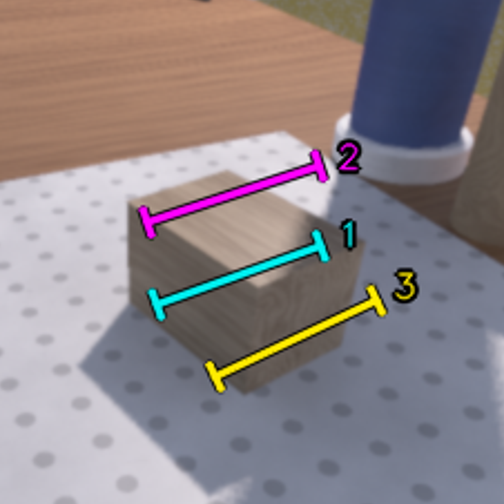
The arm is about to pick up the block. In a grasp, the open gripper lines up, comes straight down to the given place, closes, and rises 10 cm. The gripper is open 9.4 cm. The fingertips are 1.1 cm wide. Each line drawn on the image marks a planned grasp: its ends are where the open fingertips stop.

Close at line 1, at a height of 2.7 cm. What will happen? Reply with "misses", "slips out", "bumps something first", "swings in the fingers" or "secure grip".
secure grip
